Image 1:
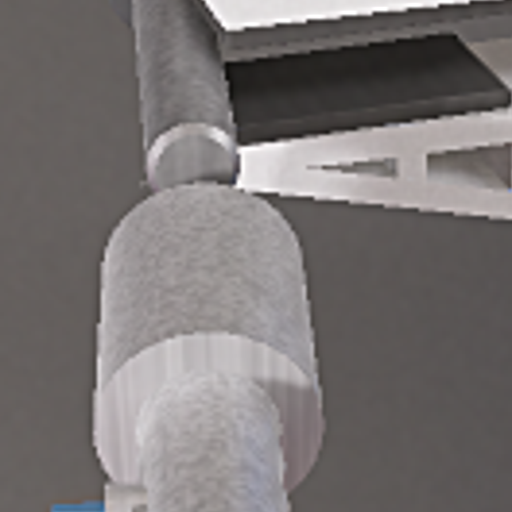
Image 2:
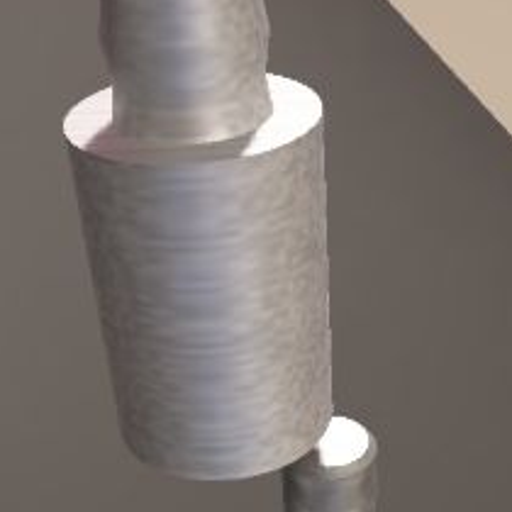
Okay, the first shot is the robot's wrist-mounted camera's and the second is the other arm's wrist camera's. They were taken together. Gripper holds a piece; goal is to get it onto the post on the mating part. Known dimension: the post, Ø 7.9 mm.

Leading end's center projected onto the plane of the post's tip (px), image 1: [200, 256]
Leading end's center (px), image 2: [226, 417]
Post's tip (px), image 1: [194, 171]
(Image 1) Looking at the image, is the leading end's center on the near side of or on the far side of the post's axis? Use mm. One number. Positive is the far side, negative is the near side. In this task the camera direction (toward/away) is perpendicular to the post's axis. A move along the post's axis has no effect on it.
8
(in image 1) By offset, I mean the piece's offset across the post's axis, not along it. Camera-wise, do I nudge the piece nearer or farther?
nearer
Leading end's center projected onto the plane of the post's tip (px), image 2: [229, 444]
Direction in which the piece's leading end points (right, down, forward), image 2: [0.04, 0.76, 0.65]
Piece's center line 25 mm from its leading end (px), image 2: [192, 101]
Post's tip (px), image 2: [328, 440]
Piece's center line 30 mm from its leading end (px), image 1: [210, 476]
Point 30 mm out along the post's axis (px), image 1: [218, 353]
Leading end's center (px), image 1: [202, 272]
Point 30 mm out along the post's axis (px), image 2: [320, 67]
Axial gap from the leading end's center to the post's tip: 3 mm
